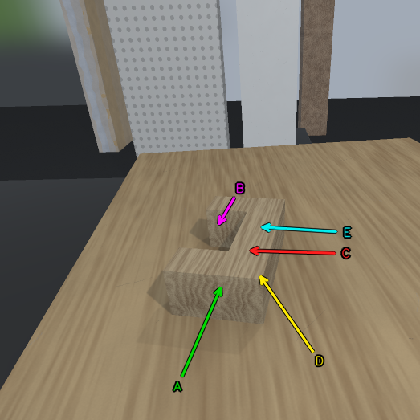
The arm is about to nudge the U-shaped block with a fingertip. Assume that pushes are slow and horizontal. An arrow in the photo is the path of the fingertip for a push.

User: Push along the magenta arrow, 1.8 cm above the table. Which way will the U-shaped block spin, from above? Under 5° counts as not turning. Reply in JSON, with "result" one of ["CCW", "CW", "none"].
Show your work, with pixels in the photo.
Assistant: The push goes from [234, 197] to [219, 223].
In the photo, it goes mostly down.
The center of mass is at [242, 250]. Projected to the push's height, it's at [242, 243].
The push's line passes left of the center of mass.
Pushing down, left of the center of mass, turns it counterclockwise.
Answer: {"result": "CCW"}
